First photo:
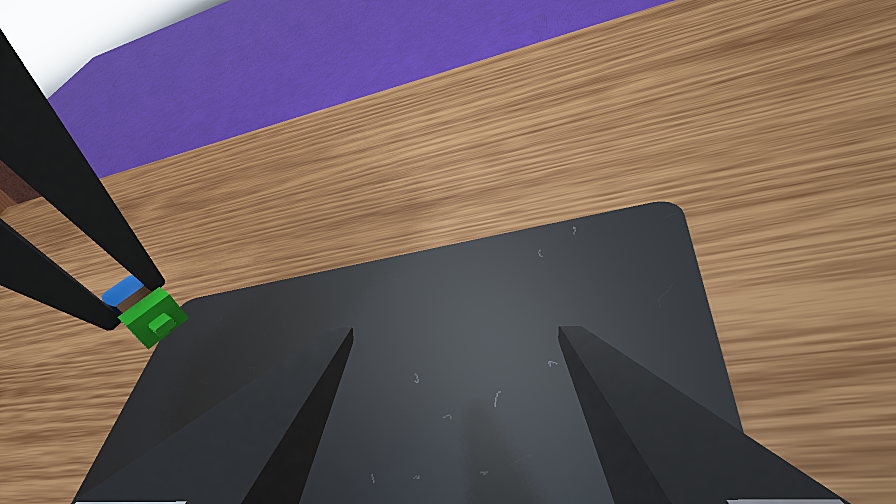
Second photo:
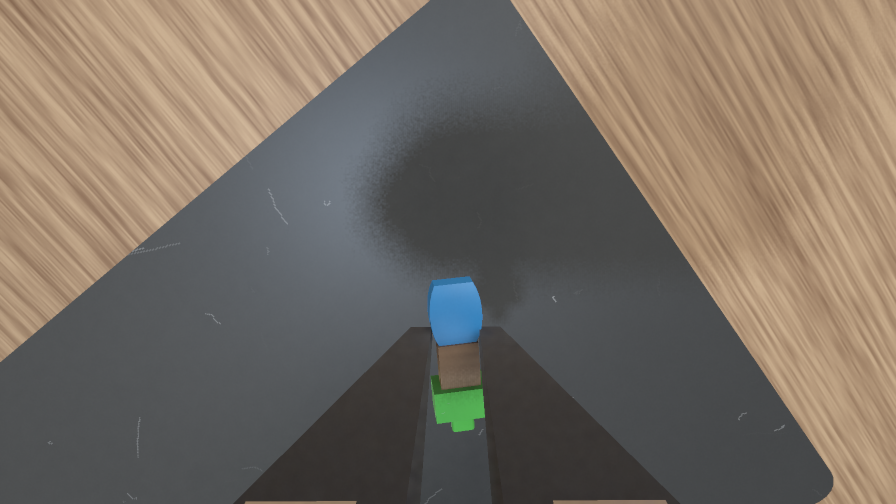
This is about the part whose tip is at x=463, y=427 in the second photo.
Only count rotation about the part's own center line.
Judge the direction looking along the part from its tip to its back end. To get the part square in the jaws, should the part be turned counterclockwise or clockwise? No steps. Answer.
Counterclockwise
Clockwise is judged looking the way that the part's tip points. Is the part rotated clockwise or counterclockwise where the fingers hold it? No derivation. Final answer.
Counterclockwise
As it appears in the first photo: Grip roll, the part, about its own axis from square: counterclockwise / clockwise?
Clockwise
